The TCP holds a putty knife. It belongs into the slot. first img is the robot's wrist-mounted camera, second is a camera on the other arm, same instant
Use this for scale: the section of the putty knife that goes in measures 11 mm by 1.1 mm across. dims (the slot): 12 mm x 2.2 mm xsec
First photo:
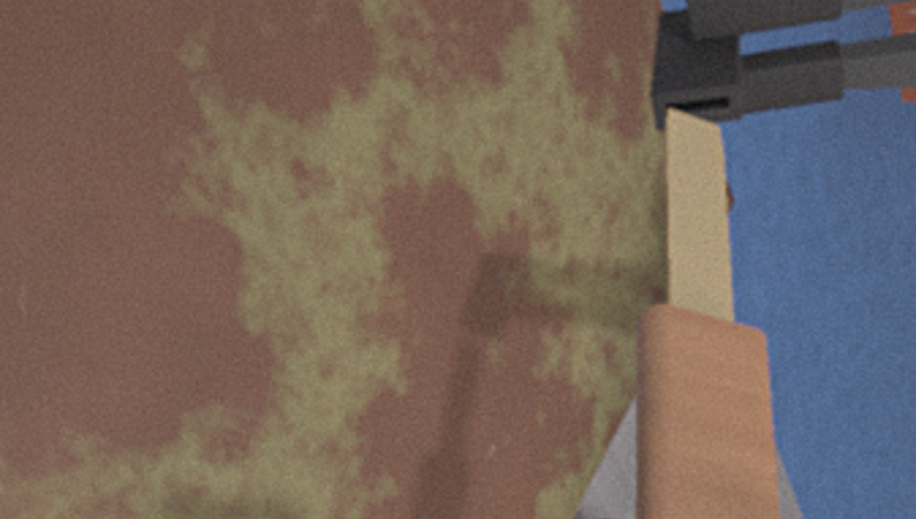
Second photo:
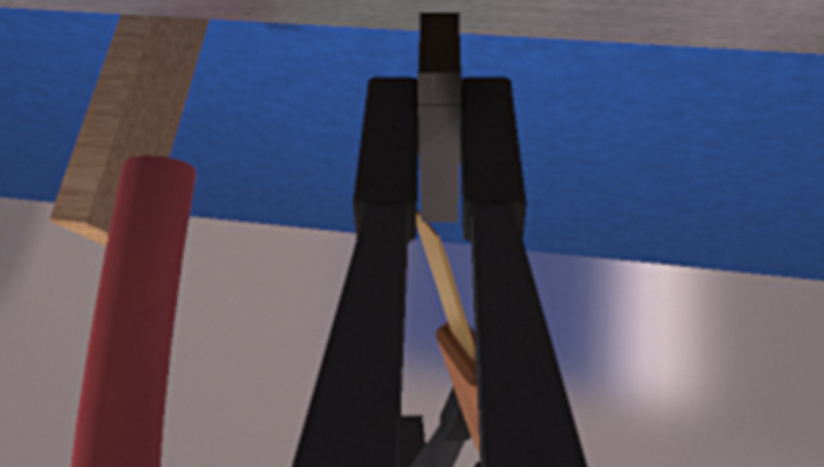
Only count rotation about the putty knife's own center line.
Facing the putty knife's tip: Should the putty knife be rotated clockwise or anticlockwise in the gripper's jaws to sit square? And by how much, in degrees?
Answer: clockwise, 24°

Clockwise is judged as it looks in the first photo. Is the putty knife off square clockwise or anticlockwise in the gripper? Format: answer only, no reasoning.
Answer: clockwise
